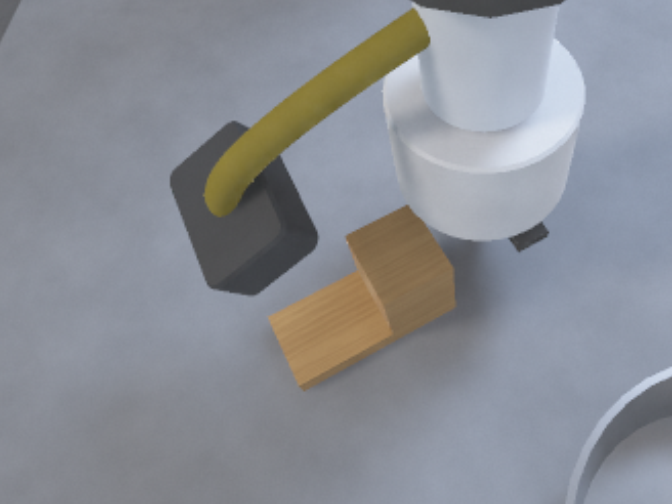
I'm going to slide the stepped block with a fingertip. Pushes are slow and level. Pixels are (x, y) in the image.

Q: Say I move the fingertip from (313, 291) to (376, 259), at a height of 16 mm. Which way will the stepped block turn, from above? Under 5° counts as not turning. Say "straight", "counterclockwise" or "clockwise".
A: clockwise
